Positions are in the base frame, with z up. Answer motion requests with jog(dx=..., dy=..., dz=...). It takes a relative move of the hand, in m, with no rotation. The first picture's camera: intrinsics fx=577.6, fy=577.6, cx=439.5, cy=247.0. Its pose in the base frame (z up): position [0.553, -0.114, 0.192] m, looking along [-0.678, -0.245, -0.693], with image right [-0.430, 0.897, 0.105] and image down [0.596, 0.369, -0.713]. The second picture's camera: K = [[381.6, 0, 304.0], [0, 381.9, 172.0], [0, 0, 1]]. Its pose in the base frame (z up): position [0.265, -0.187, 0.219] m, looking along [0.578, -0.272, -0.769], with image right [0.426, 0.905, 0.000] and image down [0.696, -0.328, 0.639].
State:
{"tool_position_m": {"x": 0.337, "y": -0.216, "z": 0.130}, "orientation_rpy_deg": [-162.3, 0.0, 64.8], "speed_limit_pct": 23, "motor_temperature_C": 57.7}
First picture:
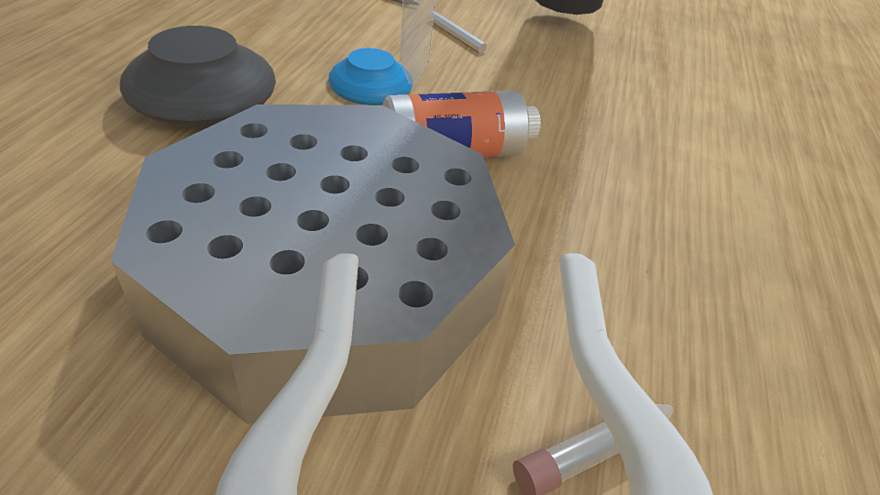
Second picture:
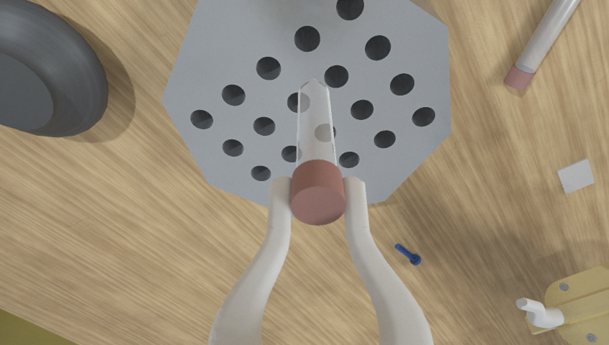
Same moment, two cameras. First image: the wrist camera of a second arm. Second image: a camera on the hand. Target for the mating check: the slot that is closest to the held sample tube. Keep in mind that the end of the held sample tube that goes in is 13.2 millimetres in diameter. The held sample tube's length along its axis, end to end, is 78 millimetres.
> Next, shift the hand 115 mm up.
jog(dx=0.000, dy=0.000, dz=0.115)
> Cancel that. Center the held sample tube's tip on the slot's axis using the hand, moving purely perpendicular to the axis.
jog(dx=-0.002, dy=-0.002, dz=0.000)
